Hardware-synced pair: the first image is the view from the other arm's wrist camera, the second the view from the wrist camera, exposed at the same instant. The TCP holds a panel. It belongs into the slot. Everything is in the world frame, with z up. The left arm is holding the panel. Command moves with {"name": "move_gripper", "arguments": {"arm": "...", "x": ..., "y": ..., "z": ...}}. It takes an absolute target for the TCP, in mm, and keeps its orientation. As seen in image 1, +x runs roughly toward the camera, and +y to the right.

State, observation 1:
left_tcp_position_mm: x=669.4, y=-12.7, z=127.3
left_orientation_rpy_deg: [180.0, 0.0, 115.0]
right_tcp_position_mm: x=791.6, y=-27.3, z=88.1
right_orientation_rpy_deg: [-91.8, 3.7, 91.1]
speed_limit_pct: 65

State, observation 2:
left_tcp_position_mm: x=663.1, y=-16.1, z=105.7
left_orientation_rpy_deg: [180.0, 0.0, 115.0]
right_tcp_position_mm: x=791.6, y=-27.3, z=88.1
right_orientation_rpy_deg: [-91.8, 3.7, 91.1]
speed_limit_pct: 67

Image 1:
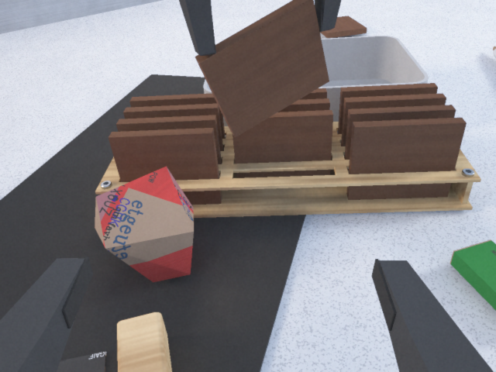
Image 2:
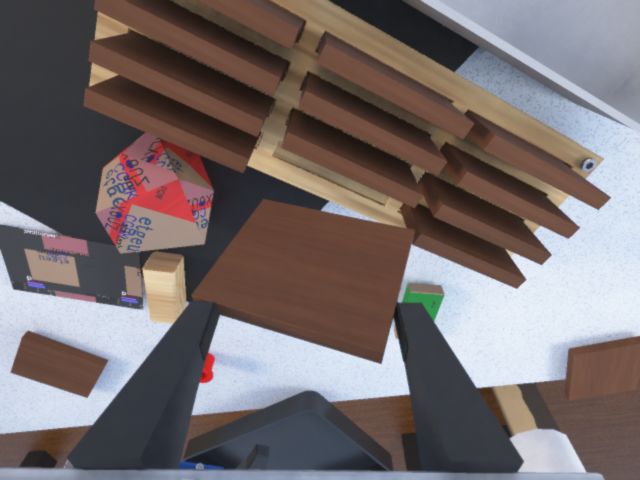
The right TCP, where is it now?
x=791.6, y=-27.3, z=88.1
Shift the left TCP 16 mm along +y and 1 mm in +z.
{"name": "move_gripper", "arguments": {"arm": "left", "x": 663.1, "y": -0.1, "z": 106.7}}
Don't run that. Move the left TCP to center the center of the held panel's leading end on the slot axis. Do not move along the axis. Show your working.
Now at x=663.1, y=-16.1, z=105.7
Move by x=0.2, y=1.2, z=0.0
x: 663.1 + 0.2 = 663.3
y: -16.1 + 1.2 = -14.9
z: 105.7 + 0.0 = 105.7
Answer: {"name": "move_gripper", "arguments": {"arm": "left", "x": 663.3, "y": -14.9, "z": 105.7}}
